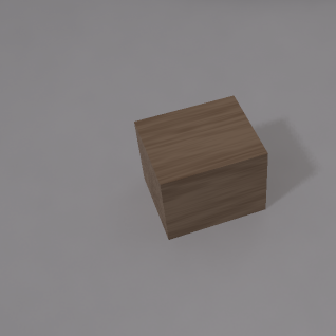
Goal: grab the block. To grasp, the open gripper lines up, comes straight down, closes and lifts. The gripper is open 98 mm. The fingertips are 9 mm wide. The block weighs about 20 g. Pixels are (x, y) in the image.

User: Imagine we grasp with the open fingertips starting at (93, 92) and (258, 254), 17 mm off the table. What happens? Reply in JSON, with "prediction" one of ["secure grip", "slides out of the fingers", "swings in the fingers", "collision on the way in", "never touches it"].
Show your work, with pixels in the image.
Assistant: Way in: clear.
The fingers overlap it by 12 mm from their tips.
Width at the pads: 34 mm
Once gripped, the pads press on it about 10° from head-on.
Weight: about 20 g
Center of mass: (201, 166), 11 mm horizontally from the middle of where it's gripped
The pads can hold that.
Answer: {"prediction": "secure grip"}
